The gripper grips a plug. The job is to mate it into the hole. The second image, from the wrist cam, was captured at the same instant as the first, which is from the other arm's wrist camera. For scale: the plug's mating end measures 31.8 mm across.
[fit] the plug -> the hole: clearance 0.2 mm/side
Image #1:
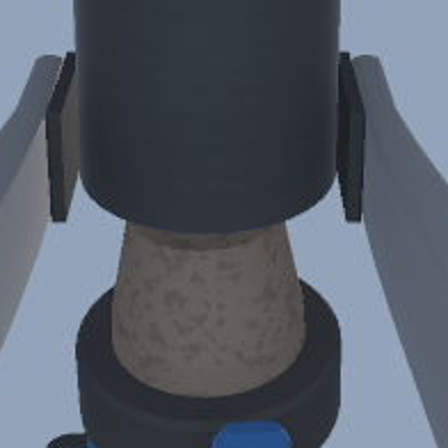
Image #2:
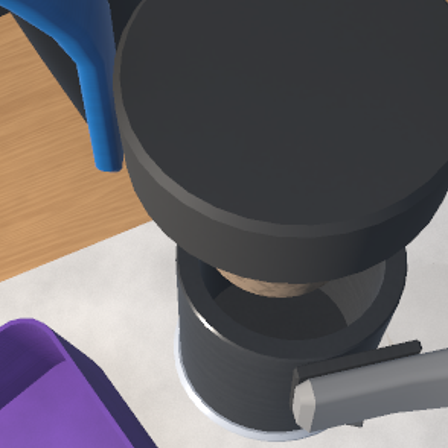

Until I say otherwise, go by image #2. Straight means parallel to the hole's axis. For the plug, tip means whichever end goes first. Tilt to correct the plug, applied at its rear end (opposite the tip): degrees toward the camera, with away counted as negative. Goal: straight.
-2°

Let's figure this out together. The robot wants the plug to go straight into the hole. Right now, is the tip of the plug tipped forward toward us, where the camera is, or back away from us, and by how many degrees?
Back away from us, 2 degrees.

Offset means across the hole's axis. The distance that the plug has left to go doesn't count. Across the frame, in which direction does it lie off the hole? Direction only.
left

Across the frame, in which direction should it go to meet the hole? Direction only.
right

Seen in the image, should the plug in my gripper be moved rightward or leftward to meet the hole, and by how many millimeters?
Rightward, 3 mm
